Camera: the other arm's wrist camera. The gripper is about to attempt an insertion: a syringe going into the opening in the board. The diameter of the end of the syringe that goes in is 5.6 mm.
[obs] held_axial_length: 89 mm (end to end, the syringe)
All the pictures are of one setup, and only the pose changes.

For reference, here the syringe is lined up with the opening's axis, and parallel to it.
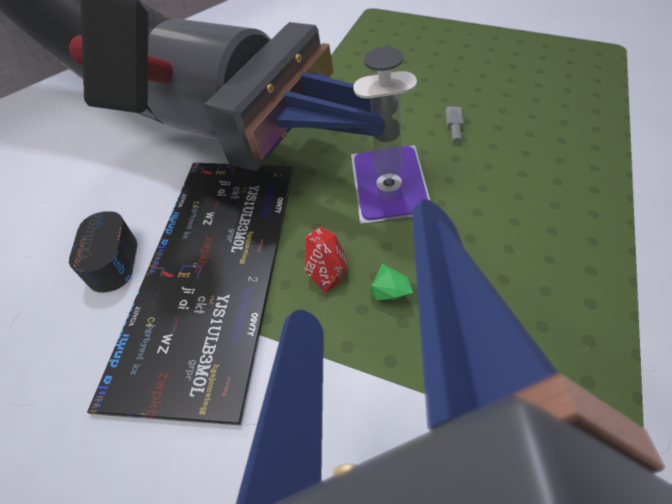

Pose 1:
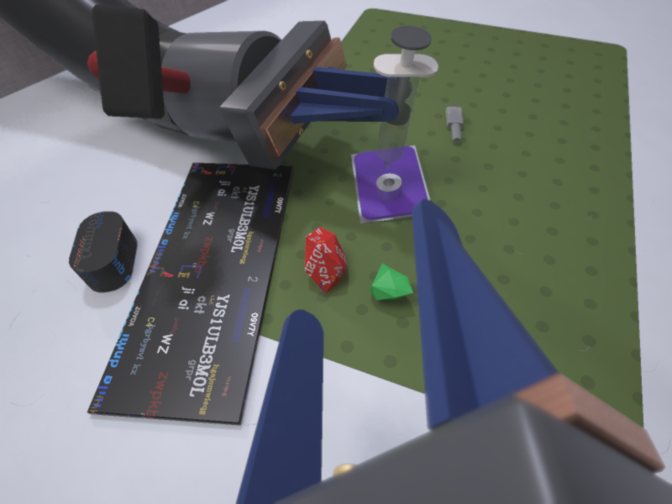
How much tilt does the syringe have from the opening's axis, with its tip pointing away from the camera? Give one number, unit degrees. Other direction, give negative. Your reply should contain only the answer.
2
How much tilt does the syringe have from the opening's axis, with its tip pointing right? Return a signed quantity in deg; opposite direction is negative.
-10
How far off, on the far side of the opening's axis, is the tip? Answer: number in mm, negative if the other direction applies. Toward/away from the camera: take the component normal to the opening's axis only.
5.0
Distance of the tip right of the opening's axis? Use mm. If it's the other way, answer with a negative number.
-0.9
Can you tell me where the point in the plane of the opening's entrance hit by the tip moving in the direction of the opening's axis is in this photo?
x=387, y=177
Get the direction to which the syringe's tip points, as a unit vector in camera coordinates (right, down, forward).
[-0.05, 0.56, 0.82]

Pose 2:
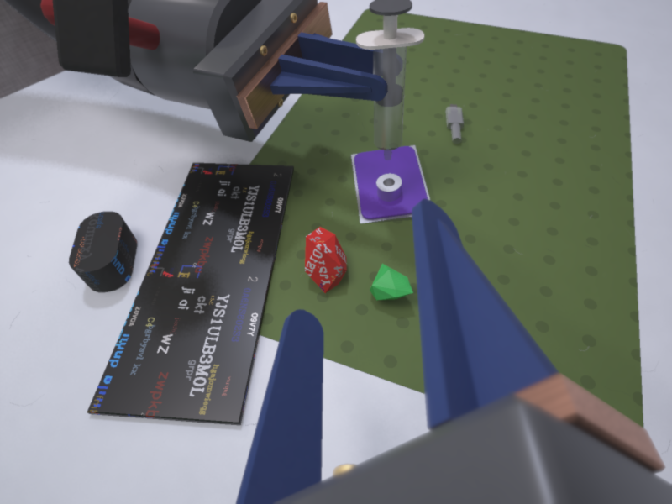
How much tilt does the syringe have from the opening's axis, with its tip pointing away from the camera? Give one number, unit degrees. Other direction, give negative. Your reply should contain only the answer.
-5
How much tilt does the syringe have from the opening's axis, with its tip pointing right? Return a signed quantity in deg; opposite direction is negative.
-3
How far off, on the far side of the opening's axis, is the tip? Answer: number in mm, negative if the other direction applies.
-3.8
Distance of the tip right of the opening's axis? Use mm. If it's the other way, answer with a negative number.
-0.2
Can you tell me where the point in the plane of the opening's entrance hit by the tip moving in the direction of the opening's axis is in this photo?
x=388, y=186
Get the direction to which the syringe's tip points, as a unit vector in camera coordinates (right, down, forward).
[0.07, 0.66, 0.75]

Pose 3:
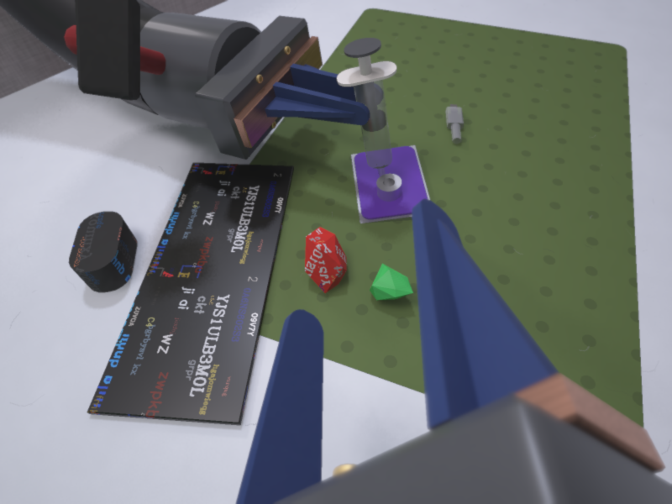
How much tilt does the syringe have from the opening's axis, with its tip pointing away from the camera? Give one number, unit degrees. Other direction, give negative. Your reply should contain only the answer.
-5
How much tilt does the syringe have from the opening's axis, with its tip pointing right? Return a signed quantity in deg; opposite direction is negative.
4
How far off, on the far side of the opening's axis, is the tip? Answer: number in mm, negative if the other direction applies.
7.8
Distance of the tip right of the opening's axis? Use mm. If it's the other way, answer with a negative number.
-4.6
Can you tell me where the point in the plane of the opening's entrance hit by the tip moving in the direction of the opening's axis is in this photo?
x=382, y=174
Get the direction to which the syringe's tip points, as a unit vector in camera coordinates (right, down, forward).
[0.19, 0.65, 0.73]

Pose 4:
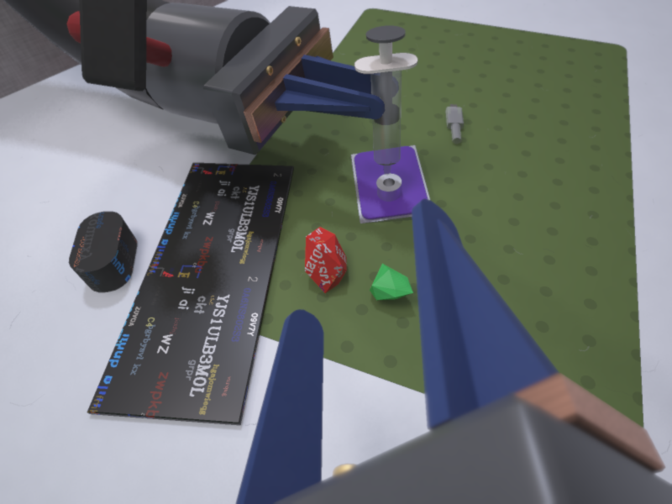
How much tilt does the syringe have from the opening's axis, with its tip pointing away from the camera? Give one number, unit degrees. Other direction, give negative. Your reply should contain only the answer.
-7
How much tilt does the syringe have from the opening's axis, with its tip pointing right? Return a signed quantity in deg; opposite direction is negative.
-2
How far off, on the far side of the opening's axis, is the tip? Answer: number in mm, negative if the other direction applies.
0.4
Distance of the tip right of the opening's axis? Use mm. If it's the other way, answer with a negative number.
-0.9
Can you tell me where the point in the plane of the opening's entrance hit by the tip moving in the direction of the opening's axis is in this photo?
x=387, y=182
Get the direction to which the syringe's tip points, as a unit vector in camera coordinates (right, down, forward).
[0.09, 0.69, 0.72]

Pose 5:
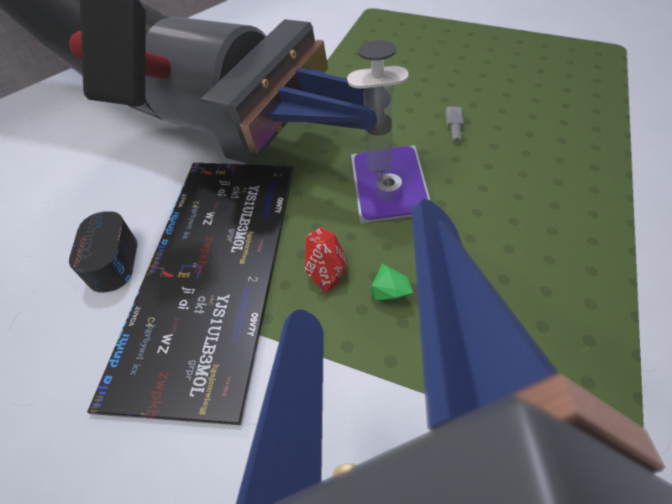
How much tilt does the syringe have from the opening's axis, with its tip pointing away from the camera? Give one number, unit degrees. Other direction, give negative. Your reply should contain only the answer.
-4
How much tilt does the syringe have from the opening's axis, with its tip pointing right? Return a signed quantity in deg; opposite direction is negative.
-2
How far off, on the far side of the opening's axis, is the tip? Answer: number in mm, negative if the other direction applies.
4.0
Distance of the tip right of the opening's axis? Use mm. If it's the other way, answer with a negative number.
-6.2
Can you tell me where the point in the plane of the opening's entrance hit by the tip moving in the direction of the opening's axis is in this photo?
x=379, y=178
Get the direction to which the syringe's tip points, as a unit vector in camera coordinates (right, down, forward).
[0.09, 0.65, 0.76]

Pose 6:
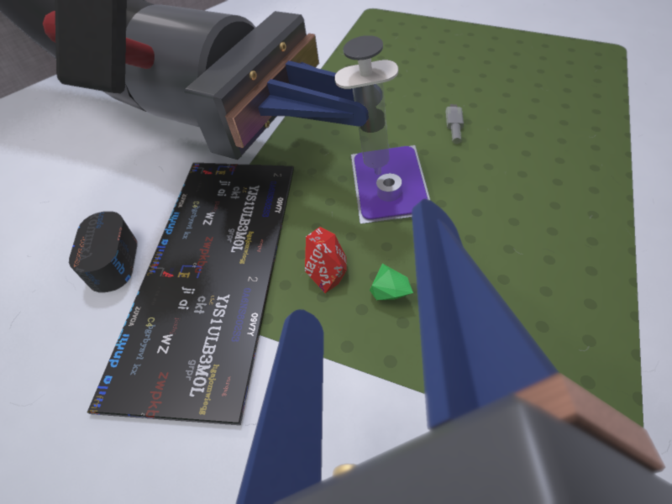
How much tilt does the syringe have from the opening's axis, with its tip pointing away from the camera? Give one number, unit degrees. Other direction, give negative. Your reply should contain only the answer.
1
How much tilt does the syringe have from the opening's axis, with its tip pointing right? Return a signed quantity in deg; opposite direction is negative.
2
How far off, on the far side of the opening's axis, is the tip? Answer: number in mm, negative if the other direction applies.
3.3
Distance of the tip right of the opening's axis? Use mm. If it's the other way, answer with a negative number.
-7.1
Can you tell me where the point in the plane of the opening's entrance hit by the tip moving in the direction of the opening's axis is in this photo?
x=378, y=179
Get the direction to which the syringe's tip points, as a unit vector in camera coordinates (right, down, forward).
[0.16, 0.57, 0.80]
